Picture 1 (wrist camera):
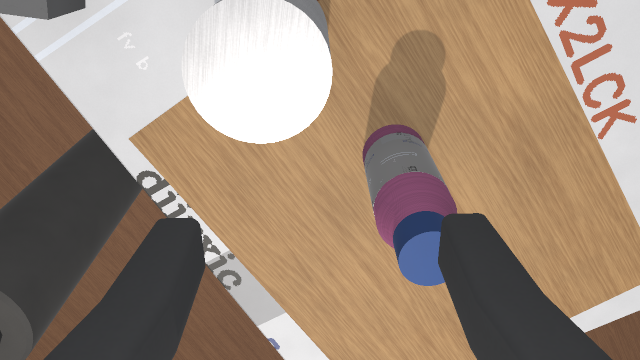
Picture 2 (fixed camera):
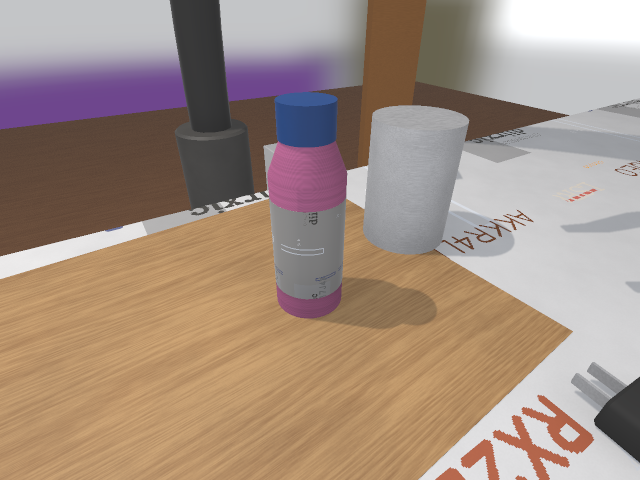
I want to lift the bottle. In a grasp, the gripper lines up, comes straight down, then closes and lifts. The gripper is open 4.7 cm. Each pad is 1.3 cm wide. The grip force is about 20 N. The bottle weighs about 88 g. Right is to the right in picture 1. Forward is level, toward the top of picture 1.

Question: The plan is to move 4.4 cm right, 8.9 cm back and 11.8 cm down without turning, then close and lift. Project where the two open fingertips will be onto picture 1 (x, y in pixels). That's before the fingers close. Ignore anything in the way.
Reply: [361, 267] and [459, 265]

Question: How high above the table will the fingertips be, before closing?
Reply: 9.4 cm

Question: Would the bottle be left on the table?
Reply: Yes.
